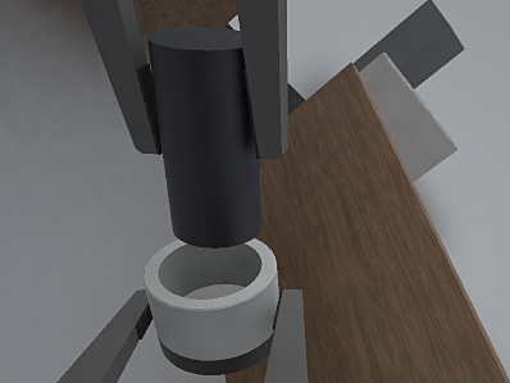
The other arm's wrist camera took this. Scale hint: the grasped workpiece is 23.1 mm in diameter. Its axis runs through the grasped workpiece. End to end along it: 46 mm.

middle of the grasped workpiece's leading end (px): (218, 225)
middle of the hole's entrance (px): (210, 266)
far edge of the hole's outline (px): (206, 239)
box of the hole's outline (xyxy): [158, 238, 261, 299]
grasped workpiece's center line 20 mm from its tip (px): (212, 152)
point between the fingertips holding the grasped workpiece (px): (211, 153)
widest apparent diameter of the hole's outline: 104 px
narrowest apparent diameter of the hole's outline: 60 px
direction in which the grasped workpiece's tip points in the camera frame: [-0.06, 0.82, 0.57]
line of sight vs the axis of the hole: 54.1 deg
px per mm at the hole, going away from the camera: 2.2
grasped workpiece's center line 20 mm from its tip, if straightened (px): (207, 155)
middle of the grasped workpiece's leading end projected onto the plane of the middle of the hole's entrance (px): (222, 258)
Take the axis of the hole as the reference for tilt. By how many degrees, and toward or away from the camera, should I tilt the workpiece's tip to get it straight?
3.9 degrees, away from the camera.
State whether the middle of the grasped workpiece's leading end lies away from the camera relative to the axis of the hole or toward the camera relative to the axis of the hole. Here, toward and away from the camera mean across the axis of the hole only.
away
